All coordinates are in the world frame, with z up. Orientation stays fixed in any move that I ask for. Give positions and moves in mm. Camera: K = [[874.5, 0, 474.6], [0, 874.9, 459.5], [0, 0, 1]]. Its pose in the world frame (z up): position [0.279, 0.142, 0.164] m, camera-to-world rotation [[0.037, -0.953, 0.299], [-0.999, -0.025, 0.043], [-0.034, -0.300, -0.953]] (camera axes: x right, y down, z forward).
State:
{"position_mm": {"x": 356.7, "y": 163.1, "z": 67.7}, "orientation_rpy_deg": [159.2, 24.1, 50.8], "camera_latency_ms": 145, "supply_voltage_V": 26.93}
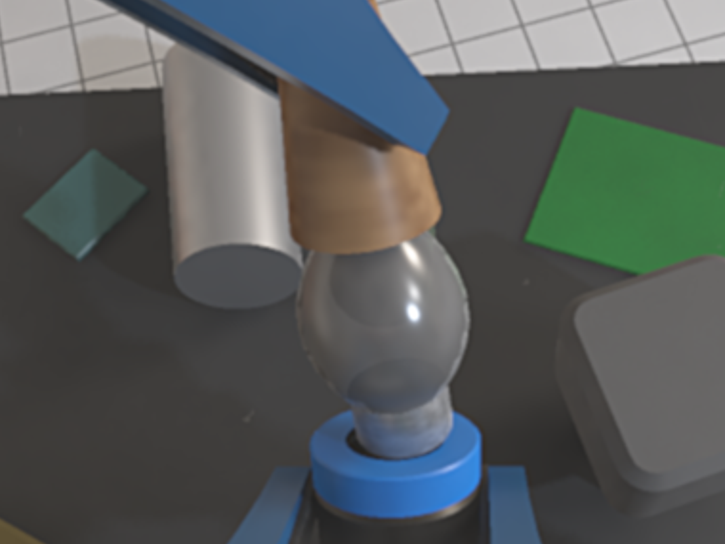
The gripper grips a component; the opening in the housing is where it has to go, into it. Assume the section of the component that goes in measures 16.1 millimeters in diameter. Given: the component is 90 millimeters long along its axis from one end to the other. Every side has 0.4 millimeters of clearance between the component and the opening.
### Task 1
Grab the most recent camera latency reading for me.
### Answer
145 ms
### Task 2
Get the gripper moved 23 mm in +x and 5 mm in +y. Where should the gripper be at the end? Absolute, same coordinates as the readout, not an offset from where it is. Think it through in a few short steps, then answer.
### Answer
Now at {"x": 356.7, "y": 163.1, "z": 67.7}
Move by {"x": 23.0, "y": 5.0, "z": 0.0}
x: 356.7 + 23.0 = 379.7
y: 163.1 + 5.0 = 168.1
z: 67.7 + 0.0 = 67.7
Answer: {"x": 379.7, "y": 168.1, "z": 67.7}
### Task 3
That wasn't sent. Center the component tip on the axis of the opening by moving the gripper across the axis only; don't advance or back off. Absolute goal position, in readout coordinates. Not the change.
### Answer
{"x": 357.1, "y": 164.9, "z": 67.3}
